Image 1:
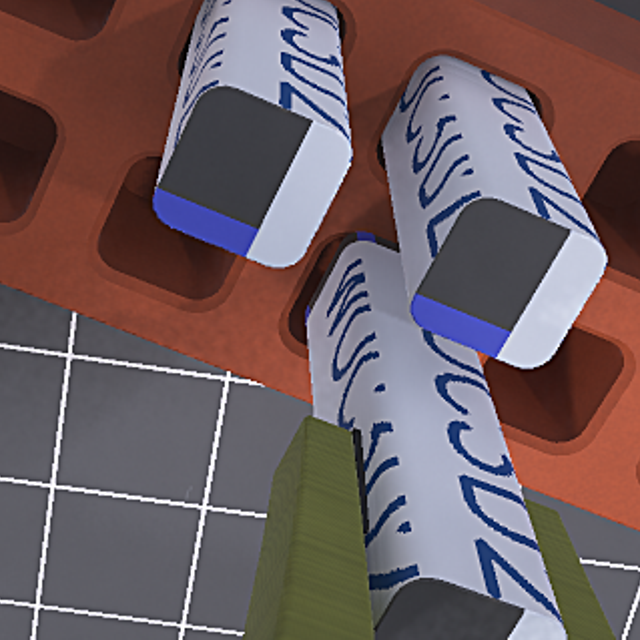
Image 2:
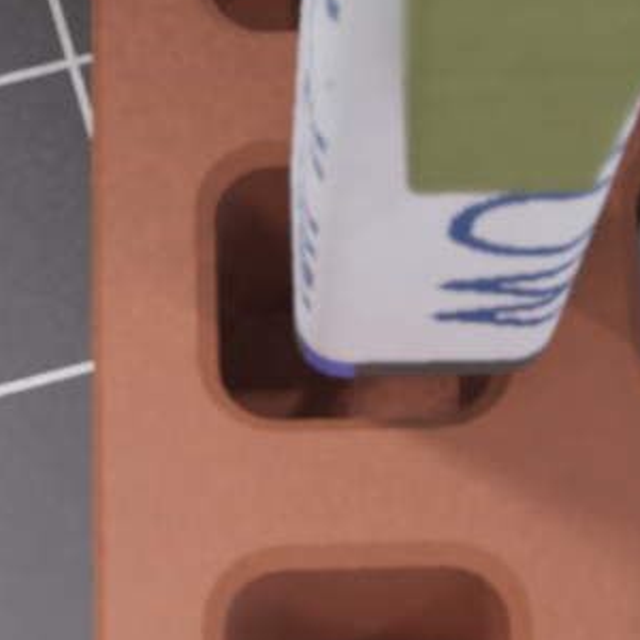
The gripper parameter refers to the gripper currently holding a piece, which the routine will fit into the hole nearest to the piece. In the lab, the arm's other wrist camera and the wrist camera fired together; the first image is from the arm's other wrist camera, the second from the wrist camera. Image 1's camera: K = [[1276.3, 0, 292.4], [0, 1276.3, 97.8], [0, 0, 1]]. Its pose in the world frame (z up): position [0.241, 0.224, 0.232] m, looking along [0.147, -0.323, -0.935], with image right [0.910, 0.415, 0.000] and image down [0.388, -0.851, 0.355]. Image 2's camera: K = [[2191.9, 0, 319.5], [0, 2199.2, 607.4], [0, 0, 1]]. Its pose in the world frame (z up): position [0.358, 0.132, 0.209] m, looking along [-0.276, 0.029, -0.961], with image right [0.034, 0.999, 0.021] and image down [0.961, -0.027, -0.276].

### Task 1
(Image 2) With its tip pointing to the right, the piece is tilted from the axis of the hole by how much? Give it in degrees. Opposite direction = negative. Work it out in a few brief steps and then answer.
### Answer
Tip at [419, 256]
10 mm back along its center line: [431, 196]
If it were straight, that would be at [428, 192]
The difference has a component of 3.5 px to the right
At about 15.0 px/mm, that's 3.5 / 15.0 = 0.2 mm
Its rear end leans asin(0.2 / 10) = 1° that way, so its tip points to the left
=> -1
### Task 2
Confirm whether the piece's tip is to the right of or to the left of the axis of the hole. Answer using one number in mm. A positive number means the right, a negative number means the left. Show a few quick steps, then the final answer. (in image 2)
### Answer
Tip at [419, 256], hole at [353, 281]
Gap along the axis ≈ 3.2 mm
Pushed straight in, it lands at [416, 275]
Its miss has a component of 61.7 px to the right
Scale that way ≈ 13.81 px/mm
Offset = 61.7 / 13.81 = 4.5 mm
=> +4.5
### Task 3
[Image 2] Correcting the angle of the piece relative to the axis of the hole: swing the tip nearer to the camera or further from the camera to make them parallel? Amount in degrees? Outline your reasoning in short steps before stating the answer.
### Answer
Tip at [419, 256]
10 mm back along its center line: [431, 196]
If it were straight, that would be at [428, 192]
The difference has a component of 3.7 px nearer to the camera
At about 13.66 px/mm, that's 3.7 / 13.66 = 0.3 mm
Its rear end leans asin(0.3 / 10) = 2° that way, so its tip points further from the camera
=> nearer, 2 deg
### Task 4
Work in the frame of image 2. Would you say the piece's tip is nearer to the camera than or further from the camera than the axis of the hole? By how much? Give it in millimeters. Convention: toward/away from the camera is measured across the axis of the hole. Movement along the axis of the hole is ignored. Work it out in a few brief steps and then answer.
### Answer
Image 2: tip at [419, 256], hole at [353, 281]
Image 1: tip at [378, 296], hole at [366, 310]
Let g be the gap along the axis, d the offset away from image 2's camera, and s the offset to the right in image 2
s ≈ 4.5 mm
In image 2 it looks 2.1 mm out along the axis: 0.42 g + 0.91 d - 0.03 s = 2.1
In image 1 it looks -1.9 mm out along the axis: 0.51 g - 0.55 d - 0.67 s = -1.9
Solving: g = 3.2 mm, d = 1.0 mm
=> further, 1.0 mm
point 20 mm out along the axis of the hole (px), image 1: [373, 385]
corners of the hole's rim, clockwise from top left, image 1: [334, 231], [455, 281], [396, 386], [278, 339]
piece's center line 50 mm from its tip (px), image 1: [422, 520]
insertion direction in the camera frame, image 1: [0.00, -0.36, 0.93]
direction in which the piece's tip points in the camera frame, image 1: [-0.04, -0.35, 0.94]
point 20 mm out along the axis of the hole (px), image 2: [364, 149]
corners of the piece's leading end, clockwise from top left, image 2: [289, 142], [537, 139], [552, 373], [297, 378]
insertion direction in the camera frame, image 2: [-0.02, 0.28, 0.96]
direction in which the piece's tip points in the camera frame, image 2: [-0.04, 0.25, 0.97]
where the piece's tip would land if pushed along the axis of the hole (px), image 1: [377, 285]
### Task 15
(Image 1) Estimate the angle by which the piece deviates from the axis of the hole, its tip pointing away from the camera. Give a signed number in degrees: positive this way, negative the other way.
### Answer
0
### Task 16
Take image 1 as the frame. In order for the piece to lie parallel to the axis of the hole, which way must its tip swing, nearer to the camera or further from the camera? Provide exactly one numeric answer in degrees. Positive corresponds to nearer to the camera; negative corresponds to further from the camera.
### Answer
0
